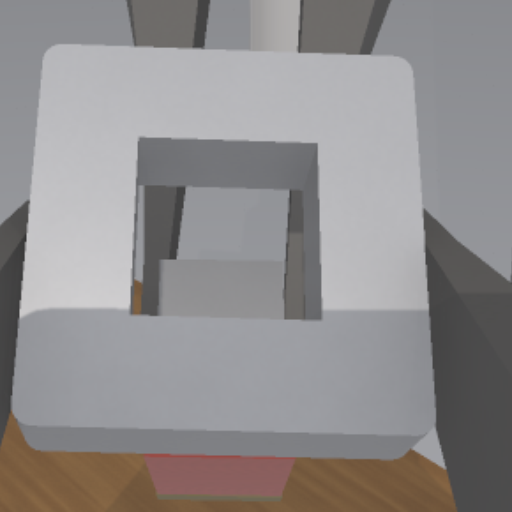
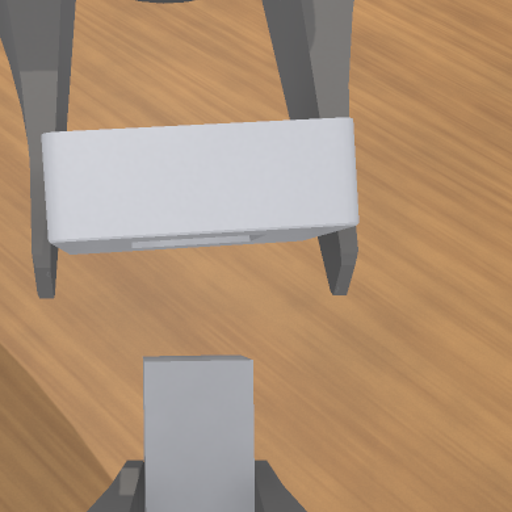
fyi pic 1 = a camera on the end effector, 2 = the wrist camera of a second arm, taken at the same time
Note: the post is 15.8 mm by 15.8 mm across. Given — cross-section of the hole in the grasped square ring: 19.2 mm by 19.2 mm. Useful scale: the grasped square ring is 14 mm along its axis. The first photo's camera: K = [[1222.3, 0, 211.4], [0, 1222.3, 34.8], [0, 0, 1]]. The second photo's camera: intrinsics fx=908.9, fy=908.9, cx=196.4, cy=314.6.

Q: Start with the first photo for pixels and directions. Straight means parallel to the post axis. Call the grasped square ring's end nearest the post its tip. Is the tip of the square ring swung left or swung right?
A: It's swung left.
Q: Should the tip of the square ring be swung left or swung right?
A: It should be swung right.
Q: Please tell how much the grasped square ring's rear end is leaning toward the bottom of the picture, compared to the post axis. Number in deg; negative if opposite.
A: -1.3
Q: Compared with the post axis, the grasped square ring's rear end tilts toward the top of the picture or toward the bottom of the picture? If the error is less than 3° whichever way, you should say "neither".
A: neither
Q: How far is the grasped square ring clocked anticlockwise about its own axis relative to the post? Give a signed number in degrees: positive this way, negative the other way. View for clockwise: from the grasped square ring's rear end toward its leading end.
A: 0.0
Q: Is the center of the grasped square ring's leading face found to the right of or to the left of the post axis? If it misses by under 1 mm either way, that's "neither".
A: neither
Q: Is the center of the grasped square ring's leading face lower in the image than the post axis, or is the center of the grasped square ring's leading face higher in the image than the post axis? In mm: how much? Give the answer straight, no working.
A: 2 mm higher
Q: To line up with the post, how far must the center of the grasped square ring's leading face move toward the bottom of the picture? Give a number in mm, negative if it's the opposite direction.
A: 2
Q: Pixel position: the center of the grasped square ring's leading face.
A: (220, 267)
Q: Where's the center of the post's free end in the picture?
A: (220, 321)
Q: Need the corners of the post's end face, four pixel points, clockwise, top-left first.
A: (160, 259), (283, 260), (284, 387), (155, 384)
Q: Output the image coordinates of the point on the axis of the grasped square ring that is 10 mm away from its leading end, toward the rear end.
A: (225, 238)
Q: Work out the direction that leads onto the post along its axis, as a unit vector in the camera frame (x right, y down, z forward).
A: [0.00, 0.45, 0.89]
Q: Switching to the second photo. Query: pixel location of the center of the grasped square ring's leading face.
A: (195, 241)
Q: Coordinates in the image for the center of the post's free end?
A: (195, 358)
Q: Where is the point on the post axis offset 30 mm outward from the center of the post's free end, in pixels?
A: (192, 162)
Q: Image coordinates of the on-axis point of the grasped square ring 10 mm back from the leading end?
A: (191, 175)
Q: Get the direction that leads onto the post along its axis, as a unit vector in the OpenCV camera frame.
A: [0.01, 1.00, 0.00]
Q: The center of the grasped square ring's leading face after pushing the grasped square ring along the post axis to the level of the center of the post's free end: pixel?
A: (196, 358)
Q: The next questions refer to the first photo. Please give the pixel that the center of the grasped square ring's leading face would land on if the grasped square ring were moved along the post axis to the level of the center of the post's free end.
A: (219, 307)
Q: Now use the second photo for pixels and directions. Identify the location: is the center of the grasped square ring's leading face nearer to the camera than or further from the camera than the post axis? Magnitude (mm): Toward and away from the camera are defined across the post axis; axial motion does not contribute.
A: 2 mm nearer
